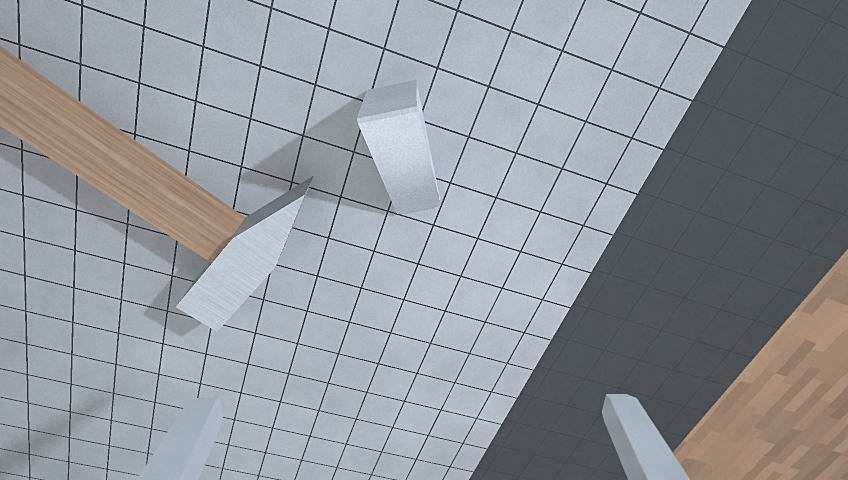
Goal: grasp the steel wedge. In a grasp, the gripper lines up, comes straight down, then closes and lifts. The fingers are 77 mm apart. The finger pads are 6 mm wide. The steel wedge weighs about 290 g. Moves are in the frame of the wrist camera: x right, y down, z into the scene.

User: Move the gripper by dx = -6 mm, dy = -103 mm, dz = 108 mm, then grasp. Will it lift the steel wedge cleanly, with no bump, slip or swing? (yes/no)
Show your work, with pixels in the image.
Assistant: Open fingertips: (311, 70) and (497, 71)
Their height above the table: 17 mm
Way in: clear.
Between the pads: nothing. They close 4 mm to the side of it.
Answer: no
